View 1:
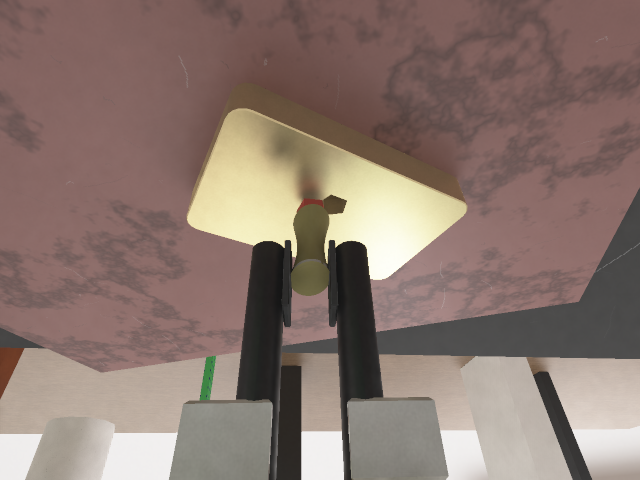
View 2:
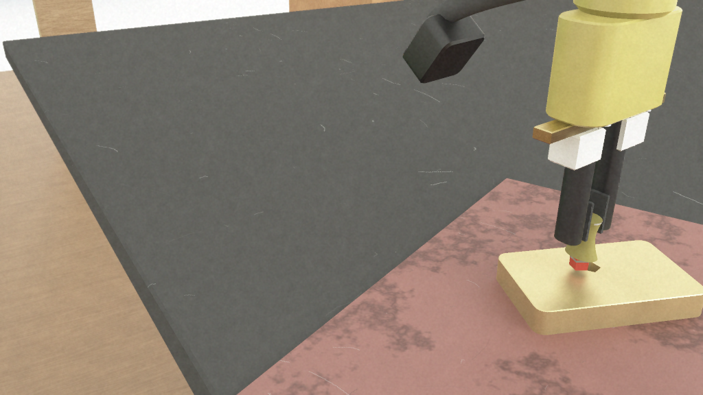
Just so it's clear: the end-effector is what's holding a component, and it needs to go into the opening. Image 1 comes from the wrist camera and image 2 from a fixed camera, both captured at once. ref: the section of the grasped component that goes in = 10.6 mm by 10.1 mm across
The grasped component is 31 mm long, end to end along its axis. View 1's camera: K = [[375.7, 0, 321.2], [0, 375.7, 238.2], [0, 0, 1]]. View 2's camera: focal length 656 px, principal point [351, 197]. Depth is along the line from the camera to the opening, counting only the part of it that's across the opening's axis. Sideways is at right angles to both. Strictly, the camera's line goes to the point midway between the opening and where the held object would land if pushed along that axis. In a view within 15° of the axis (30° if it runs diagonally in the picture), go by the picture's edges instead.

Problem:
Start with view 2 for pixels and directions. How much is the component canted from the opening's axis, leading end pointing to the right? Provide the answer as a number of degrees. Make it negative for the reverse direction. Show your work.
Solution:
Leading end at [579, 266]
10 mm back along its center line: [581, 250]
If it were straight, that would be at [582, 250]
The difference has a component of 0.6 px to the left
At about 1.94 px/mm, that's 0.6 / 1.94 = 0.3 mm
Its back end leans asin(0.3 / 10) = 2° that way, so its leading end points to the right
=> 2
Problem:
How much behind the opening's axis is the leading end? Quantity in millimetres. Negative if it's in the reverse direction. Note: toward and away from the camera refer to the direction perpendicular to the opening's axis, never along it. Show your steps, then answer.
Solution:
View 2: leading end at [579, 266], opening at [589, 266]
View 1: leading end at [311, 207], opening at [332, 205]
Let g be the gap along the axis, d the offset away from view 2's camera, and s the offset to the right in view 2
s ≈ -5.5 mm
In view 2 it looks -0.8 mm out along the axis: 0.87 g + 0.49 d = -0.8
In view 1 it looks -7.7 mm across the axis (right is positive): 0.91 d + 0.42 s = -7.7
Solving: g = 2.4 mm, d = -5.9 mm
=> -5.9
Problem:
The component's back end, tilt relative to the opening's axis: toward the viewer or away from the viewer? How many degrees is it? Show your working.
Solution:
If it were straight, the component would be seen about 61° from end-on
It's seen about 59° from end-on
Its back end leans 61 - 59 = 2° toward the viewer, so its leading end points away from the viewer
=> 2 degrees toward
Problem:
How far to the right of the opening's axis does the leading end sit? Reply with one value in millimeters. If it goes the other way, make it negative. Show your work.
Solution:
Leading end at [579, 266], opening at [589, 266]
Gap along the axis ≈ 2.4 mm
Pushed straight in, it lands at [578, 270]
Its miss has a component of 10.4 px to the left
Scale that way ≈ 1.91 px/mm
Offset = 10.4 / 1.91 = 5.4 mm
=> -5.4
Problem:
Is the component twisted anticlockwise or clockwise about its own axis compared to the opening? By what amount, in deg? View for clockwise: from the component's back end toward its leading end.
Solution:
21 degrees anticlockwise
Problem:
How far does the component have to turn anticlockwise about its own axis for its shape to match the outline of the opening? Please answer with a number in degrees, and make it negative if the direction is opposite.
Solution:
-21
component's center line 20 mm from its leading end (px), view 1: [310, 250]
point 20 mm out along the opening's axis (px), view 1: [335, 248]
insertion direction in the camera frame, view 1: [-0.03, -0.78, 0.62]
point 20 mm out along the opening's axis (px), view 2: [595, 235]
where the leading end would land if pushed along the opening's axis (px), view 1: [311, 202]
